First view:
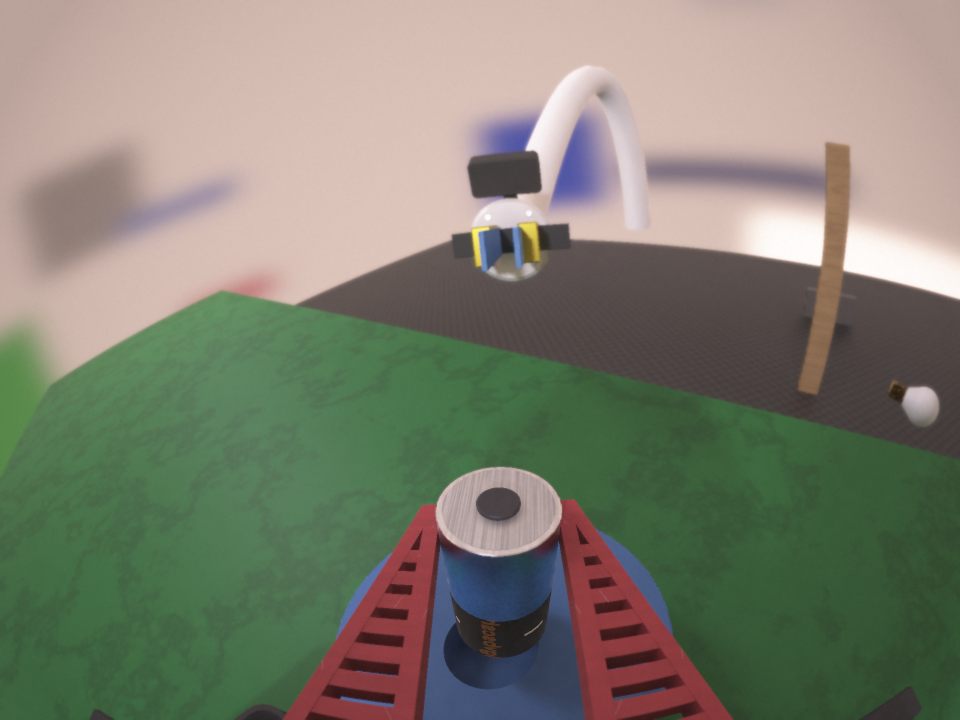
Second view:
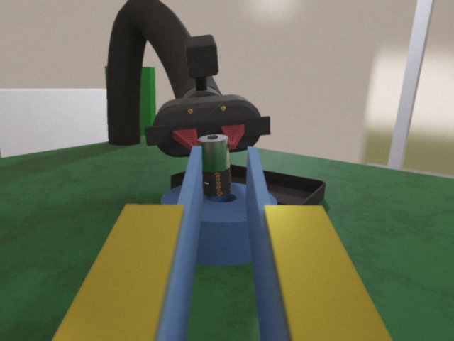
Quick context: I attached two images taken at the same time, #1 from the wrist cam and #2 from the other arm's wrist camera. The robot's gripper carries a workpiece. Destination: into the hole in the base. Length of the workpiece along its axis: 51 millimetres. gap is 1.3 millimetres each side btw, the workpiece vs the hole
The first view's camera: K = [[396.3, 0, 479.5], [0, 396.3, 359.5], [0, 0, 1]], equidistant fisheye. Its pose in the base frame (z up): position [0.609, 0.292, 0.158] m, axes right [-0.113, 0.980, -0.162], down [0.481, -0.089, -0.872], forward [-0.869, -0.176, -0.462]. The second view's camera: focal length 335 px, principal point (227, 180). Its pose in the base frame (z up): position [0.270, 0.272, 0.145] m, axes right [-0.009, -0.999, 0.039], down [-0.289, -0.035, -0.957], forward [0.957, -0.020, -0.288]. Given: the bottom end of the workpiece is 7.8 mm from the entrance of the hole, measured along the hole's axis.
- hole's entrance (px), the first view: (490, 646)
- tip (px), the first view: (501, 619)
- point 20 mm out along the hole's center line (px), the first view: (479, 621)
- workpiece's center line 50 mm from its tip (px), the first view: (498, 505)
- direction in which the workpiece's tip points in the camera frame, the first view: [0.05, 0.91, 0.41]
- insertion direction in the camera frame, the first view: [0.16, 0.87, 0.46]
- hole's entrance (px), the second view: (221, 197)
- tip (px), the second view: (217, 191)
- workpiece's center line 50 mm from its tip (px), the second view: (212, 137)
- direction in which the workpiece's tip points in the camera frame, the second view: [0.07, 0.93, 0.36]
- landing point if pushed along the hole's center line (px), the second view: (217, 199)
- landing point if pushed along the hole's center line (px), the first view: (504, 629)

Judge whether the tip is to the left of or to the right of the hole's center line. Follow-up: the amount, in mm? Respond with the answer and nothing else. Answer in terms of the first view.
right, 5.9 mm

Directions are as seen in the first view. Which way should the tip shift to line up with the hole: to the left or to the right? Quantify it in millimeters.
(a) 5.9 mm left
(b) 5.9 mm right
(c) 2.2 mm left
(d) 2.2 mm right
a

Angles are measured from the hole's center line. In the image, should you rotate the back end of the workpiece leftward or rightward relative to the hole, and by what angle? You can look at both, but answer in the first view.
Leftward, 7°

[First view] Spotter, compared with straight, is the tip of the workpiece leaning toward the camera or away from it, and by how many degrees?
Toward the camera, 2°

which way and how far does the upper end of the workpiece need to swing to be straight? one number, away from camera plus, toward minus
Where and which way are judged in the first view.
-2°

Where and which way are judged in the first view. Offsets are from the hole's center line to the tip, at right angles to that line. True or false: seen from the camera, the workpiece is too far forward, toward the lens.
False

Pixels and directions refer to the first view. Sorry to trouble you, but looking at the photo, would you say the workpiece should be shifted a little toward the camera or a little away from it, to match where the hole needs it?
toward
